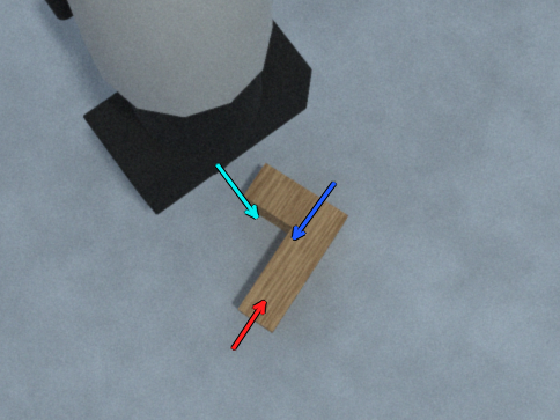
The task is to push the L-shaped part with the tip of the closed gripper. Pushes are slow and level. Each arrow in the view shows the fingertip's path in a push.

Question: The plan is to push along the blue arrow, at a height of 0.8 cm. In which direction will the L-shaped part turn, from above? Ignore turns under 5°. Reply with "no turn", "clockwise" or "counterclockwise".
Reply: no turn
